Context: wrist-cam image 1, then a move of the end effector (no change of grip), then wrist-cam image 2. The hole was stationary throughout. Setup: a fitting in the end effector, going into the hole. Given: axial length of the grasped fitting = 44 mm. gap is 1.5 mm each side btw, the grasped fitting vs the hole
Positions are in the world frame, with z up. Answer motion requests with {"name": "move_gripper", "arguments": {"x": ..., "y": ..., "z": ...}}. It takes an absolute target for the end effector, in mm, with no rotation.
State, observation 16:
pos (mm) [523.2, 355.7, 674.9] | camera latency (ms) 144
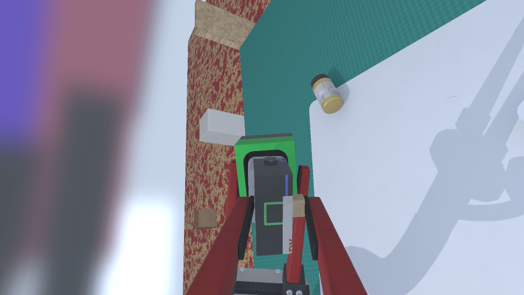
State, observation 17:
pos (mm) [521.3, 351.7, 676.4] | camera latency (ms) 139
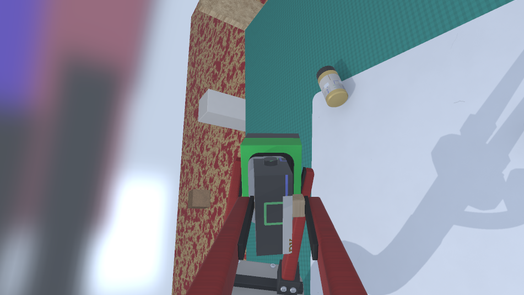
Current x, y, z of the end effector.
[521.3, 351.7, 676.4]
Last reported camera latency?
139 ms
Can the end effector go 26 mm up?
{"name": "move_gripper", "arguments": {"x": 521.3, "y": 351.7, "z": 702.4}}
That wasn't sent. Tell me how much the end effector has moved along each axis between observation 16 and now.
[-1.9, -4.0, 1.5]
